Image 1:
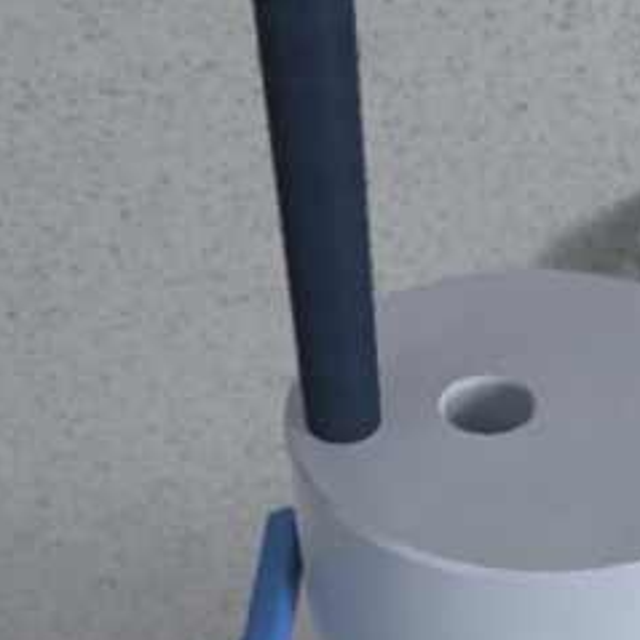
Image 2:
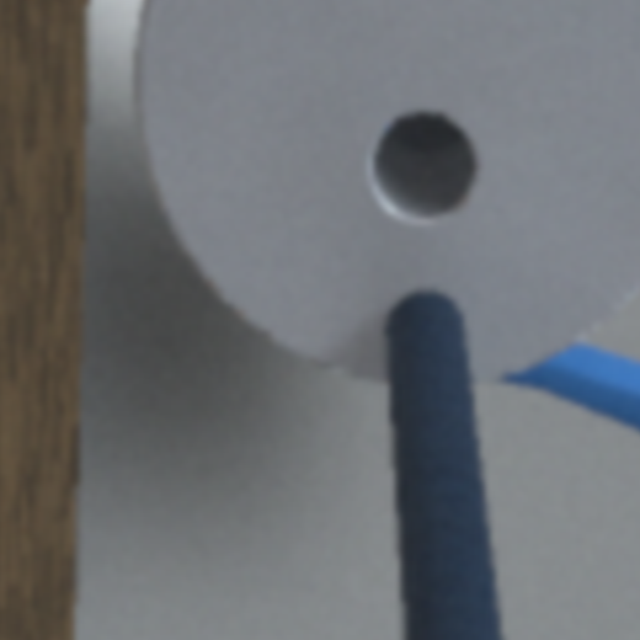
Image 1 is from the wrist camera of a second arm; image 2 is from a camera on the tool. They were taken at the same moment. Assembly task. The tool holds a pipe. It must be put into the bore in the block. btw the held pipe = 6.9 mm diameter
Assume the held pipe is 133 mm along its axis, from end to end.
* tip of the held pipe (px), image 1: [343, 419]
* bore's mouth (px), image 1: [487, 403]
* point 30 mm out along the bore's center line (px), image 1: [489, 79]
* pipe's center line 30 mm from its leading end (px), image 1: [313, 99]
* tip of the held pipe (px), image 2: [425, 330]
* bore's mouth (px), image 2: [423, 167]
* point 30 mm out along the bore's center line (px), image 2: [416, 312]
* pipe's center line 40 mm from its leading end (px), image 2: [444, 547]
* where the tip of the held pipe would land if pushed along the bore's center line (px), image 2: [425, 328]
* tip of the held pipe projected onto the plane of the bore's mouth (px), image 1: [343, 422]

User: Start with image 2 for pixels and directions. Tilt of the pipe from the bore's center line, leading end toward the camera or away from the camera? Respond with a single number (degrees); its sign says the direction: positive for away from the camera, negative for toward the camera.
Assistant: 0

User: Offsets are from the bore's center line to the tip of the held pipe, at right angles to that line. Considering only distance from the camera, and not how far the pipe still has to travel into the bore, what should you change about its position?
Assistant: Move it closer to the camera

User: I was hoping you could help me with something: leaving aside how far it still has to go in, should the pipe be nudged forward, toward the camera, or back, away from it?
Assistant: forward

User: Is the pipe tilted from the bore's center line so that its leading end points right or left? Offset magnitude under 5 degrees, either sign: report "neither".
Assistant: neither

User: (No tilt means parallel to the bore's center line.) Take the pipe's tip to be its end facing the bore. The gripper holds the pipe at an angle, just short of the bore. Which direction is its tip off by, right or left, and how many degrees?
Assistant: Left, 3 degrees

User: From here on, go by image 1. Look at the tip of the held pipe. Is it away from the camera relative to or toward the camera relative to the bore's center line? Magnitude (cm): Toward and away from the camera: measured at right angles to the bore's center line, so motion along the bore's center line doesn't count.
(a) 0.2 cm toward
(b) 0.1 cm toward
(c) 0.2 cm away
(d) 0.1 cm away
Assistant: a
